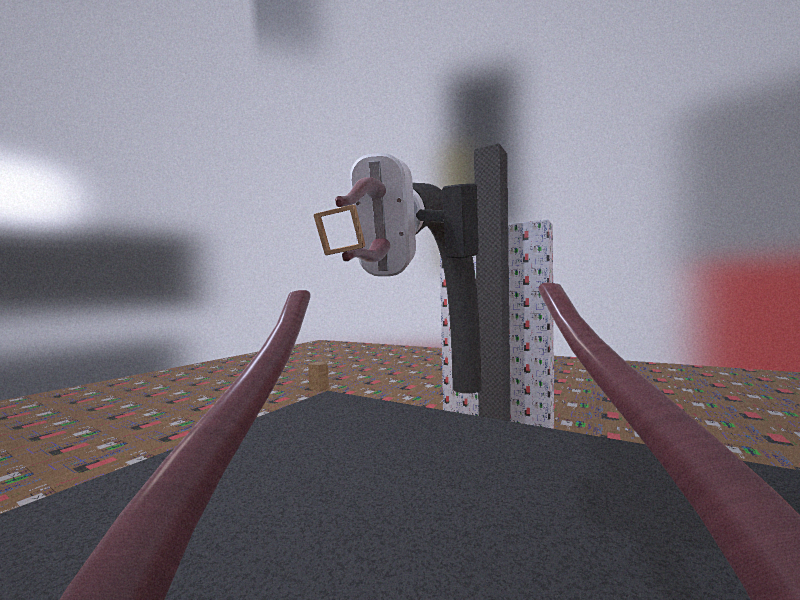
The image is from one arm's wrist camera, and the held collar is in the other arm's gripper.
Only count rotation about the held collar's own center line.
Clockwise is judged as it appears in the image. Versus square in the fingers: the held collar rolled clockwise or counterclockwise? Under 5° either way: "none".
Counterclockwise
